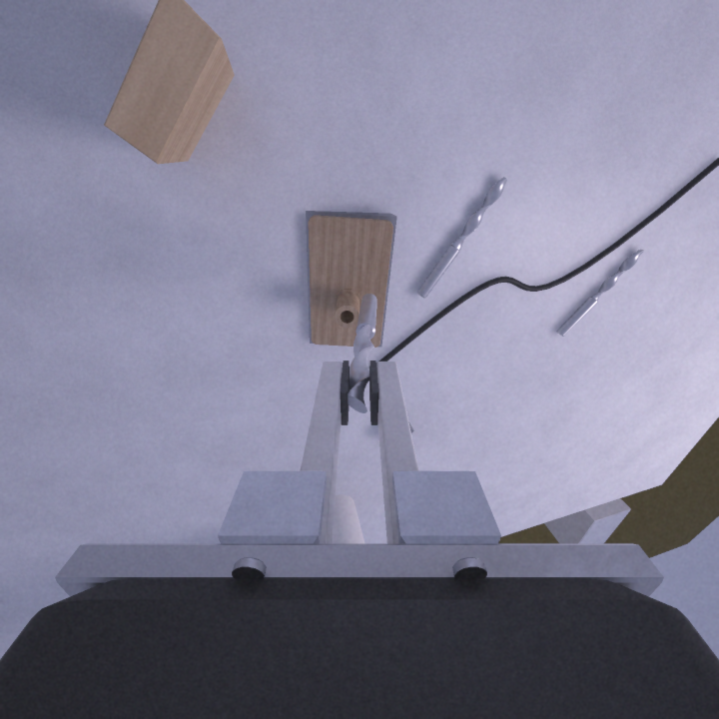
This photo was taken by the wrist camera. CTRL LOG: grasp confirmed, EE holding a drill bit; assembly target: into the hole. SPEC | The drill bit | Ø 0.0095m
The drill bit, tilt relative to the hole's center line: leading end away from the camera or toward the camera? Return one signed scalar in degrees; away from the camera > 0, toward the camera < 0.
+2
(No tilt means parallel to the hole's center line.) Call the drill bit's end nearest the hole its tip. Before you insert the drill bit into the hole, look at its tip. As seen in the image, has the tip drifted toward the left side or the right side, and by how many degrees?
The right side, 4 degrees
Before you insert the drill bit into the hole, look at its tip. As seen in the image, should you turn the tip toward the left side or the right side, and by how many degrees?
The left side, 4 degrees
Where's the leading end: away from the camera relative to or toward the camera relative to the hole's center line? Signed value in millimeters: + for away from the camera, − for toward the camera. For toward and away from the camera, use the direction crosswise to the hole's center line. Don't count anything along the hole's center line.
-19.2
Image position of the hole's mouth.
[347, 317]
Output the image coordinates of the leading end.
[369, 300]
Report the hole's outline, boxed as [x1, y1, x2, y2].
[340, 310, 354, 323]
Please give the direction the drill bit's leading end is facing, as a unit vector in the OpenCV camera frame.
[0.07, -0.51, 0.86]
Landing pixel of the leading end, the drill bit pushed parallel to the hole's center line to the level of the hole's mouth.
[368, 290]
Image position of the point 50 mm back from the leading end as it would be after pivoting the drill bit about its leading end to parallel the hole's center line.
[372, 339]
